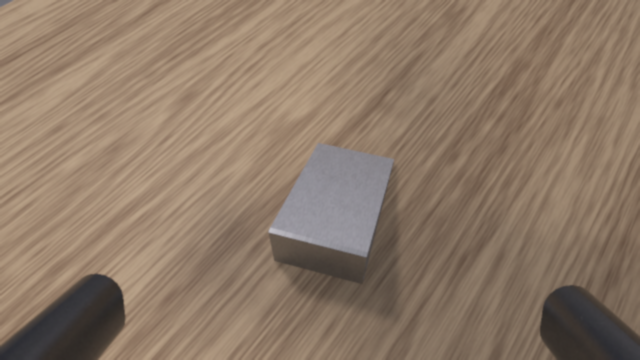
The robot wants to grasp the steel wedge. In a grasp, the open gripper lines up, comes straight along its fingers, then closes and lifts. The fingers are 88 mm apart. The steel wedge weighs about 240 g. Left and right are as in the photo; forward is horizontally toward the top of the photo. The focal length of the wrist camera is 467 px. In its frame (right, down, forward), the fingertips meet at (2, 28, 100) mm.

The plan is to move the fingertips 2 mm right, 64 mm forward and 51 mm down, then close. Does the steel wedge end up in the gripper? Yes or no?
No

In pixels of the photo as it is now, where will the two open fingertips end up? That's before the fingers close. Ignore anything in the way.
(218, 194) and (448, 198)

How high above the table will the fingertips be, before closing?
24 mm
